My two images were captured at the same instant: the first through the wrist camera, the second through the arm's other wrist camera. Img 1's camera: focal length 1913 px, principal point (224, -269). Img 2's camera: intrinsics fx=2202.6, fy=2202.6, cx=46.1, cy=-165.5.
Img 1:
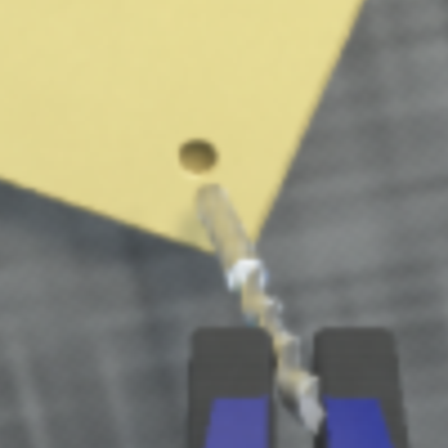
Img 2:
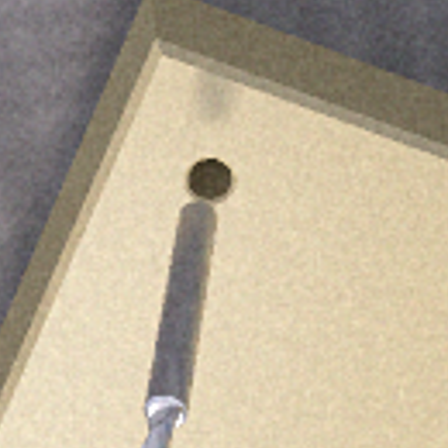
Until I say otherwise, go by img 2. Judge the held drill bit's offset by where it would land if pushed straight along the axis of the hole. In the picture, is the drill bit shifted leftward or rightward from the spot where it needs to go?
It's shifted leftward.
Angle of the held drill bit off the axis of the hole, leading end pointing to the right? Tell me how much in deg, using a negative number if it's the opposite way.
11
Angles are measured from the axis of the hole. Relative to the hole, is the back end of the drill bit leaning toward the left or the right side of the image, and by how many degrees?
Toward the left side, 11 degrees
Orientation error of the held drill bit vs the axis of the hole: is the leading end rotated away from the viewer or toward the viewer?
Toward
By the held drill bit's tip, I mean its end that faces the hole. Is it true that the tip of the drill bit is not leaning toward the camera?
No
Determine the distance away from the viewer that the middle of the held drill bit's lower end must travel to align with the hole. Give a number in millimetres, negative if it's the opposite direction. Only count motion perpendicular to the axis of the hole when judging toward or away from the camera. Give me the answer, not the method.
0.5
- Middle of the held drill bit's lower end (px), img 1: (209, 198)
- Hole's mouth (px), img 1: (197, 159)
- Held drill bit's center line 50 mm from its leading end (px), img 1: (308, 404)
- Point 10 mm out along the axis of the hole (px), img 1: (194, 210)
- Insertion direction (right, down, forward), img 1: [0.01, -0.28, 0.96]
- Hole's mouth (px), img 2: (210, 180)
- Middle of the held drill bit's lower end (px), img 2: (199, 214)
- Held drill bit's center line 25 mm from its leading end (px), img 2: (162, 431)
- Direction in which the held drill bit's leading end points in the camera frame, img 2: [0.17, -0.49, 0.86]
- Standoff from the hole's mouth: 7.1 mm
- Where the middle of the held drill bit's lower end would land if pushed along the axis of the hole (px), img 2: (194, 177)
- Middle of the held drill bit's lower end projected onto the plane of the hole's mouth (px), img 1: (210, 162)
